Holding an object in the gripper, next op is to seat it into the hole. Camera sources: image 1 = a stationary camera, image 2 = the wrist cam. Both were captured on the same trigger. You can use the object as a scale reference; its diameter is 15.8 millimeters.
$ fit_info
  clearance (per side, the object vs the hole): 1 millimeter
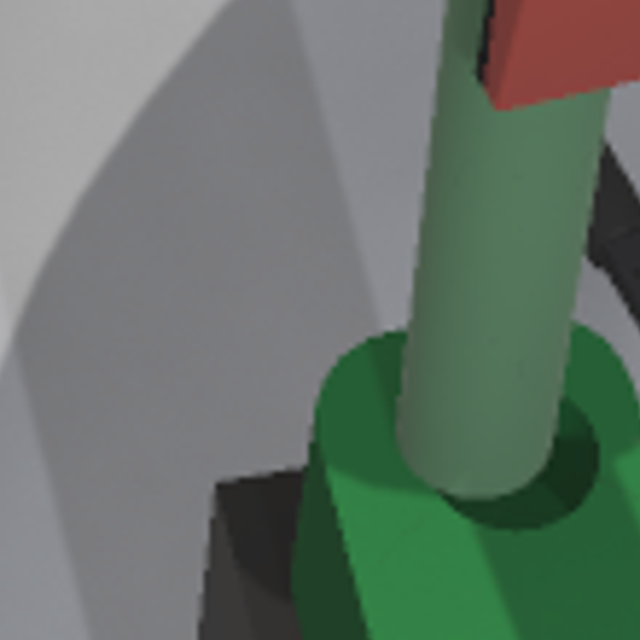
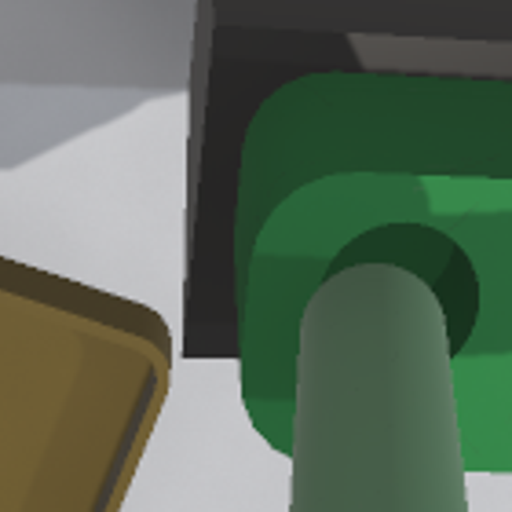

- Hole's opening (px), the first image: x=511, y=454
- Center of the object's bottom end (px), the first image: x=474, y=433
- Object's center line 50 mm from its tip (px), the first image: x=518, y=122
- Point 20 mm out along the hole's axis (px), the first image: x=534, y=351
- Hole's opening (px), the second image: x=399, y=302
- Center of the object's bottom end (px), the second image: x=373, y=334
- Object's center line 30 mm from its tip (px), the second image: x=377, y=486
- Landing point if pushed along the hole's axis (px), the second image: x=372, y=331
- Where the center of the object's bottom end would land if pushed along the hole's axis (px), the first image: x=473, y=437
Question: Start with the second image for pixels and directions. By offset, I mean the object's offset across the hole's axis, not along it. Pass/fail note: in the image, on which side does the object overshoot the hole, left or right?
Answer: Left
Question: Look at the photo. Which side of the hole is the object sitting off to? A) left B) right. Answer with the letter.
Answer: A
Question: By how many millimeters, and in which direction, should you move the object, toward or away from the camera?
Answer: 2 mm toward the camera
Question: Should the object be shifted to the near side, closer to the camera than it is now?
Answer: Yes
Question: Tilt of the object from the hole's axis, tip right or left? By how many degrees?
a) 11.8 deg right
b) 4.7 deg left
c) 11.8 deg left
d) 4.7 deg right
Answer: d
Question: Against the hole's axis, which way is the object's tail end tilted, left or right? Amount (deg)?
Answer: Left, 4.7 deg
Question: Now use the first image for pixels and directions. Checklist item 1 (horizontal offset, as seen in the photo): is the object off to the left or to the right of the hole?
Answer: Left
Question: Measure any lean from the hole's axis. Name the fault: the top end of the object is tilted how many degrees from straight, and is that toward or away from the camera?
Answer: 4.3 degrees away from the camera
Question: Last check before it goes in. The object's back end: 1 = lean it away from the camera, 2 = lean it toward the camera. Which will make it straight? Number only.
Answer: 2
